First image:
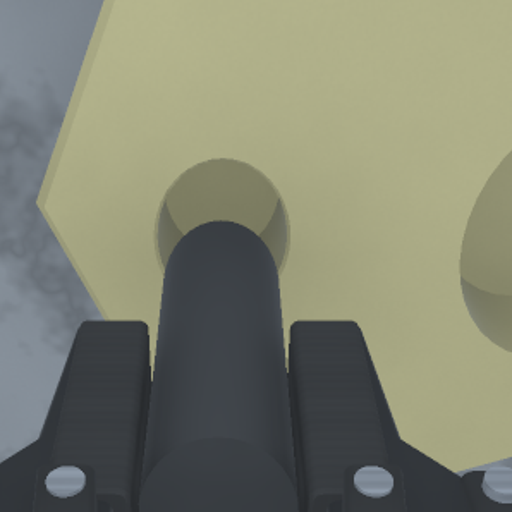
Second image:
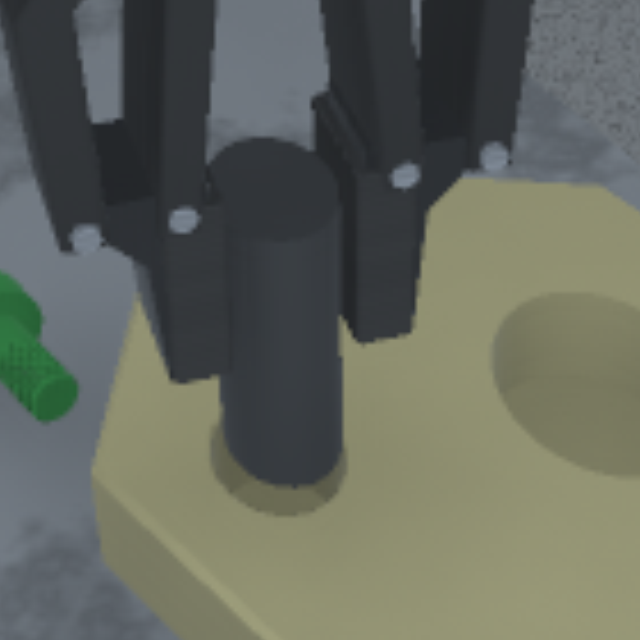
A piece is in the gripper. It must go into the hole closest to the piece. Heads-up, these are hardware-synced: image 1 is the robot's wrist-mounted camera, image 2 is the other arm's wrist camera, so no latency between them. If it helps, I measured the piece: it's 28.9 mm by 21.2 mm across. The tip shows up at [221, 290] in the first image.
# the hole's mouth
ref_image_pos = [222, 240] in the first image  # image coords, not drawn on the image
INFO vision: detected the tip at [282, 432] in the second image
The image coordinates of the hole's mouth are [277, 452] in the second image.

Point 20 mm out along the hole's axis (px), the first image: [222, 299]
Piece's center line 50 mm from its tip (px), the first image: [218, 488]
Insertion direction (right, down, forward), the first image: [0.00, -0.59, 0.81]
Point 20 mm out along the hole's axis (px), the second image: [274, 373]
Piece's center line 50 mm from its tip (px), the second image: [272, 213]
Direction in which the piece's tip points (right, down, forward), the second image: [0.02, 0.68, 0.73]
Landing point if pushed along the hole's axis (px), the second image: [283, 470]
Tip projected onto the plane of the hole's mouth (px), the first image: [221, 262]
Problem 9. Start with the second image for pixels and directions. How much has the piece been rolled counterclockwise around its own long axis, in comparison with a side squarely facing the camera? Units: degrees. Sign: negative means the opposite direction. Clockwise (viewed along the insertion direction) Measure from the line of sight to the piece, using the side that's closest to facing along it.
15
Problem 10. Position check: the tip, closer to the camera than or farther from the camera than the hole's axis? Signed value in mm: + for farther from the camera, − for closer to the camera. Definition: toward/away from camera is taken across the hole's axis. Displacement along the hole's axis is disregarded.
-4.7
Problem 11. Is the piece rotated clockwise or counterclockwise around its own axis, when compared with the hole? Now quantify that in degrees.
0°
